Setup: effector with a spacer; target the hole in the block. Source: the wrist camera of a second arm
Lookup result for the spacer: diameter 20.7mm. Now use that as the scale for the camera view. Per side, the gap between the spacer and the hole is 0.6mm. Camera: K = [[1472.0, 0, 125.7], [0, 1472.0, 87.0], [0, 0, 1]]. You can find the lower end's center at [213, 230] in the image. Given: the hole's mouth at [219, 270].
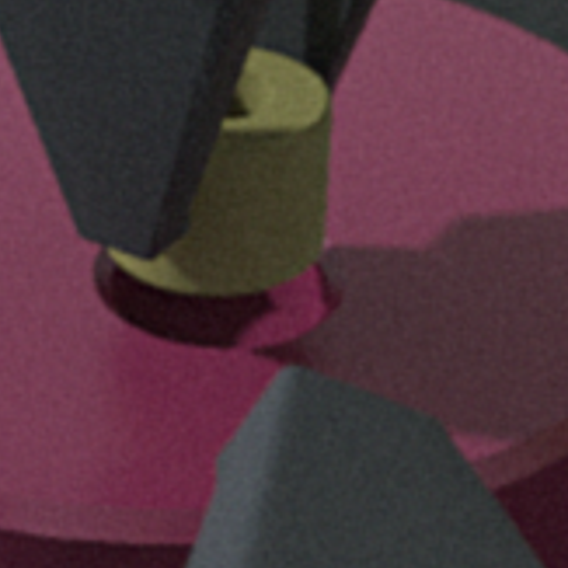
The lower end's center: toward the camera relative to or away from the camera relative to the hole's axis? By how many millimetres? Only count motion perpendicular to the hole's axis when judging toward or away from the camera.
Toward, 4.6 mm

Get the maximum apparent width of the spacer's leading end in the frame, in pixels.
221 px

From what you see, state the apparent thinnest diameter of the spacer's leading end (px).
120 px

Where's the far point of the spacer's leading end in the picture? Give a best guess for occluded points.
[215, 173]

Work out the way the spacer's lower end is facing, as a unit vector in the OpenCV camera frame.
[0.01, 0.89, 0.46]

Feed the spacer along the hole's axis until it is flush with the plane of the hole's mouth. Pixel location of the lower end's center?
[212, 297]

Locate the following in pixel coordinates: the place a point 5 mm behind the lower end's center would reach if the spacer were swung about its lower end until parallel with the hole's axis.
[214, 184]

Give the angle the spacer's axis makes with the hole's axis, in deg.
0°
